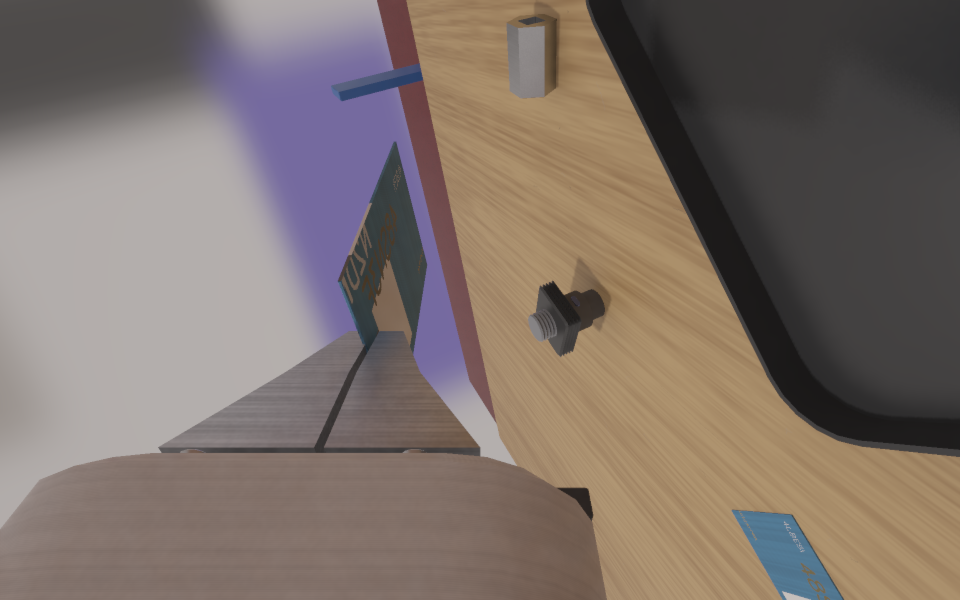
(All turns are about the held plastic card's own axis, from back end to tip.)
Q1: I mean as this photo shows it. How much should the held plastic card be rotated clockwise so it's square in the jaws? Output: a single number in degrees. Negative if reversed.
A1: 8
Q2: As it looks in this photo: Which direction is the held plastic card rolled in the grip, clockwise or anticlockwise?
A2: Anticlockwise
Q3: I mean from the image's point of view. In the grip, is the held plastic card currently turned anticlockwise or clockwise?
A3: Anticlockwise
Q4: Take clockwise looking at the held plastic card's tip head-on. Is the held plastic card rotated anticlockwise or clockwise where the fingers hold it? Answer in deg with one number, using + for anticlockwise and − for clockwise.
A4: -8
